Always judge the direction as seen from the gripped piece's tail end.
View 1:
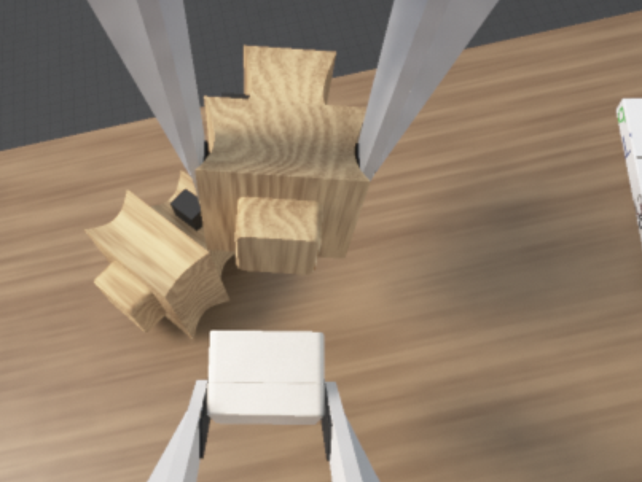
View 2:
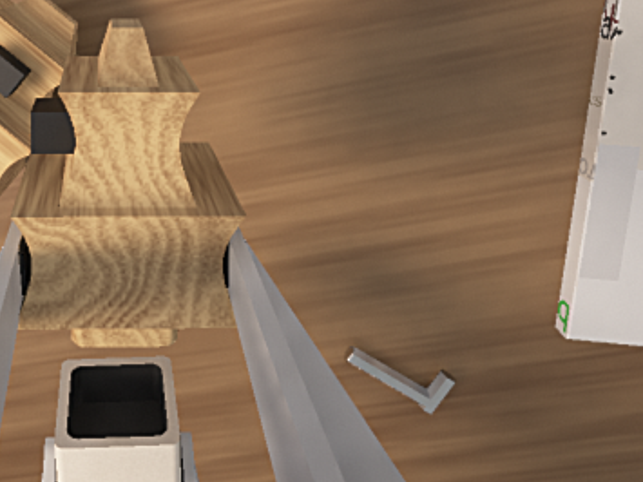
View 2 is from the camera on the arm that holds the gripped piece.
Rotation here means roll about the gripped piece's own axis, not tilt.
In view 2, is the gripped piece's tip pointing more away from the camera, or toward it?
away
